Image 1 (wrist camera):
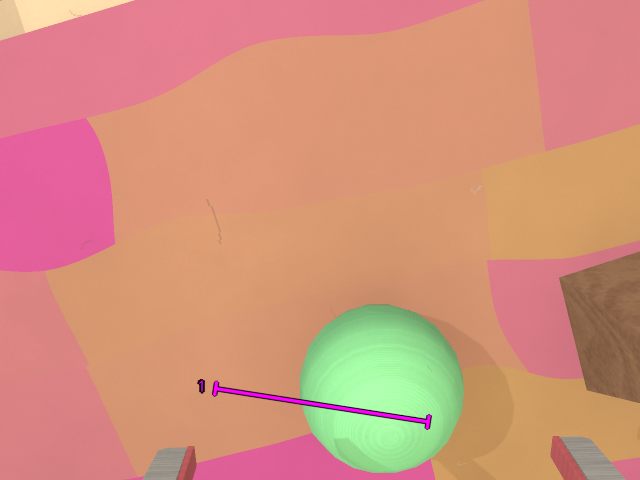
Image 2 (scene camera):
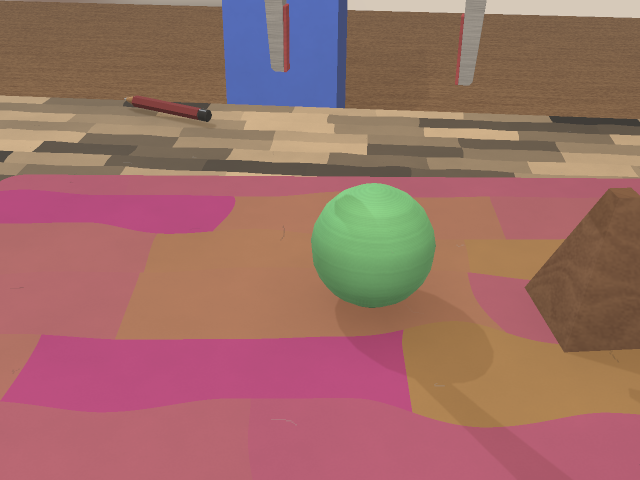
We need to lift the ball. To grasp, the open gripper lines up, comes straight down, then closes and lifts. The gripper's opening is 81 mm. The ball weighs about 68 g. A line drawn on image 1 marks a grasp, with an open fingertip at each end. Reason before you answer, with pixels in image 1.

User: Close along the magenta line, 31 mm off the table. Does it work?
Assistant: Open fingertips: (215, 388) and (428, 421)
Way in: a finger hits the ball at (440, 448).
Answer: No
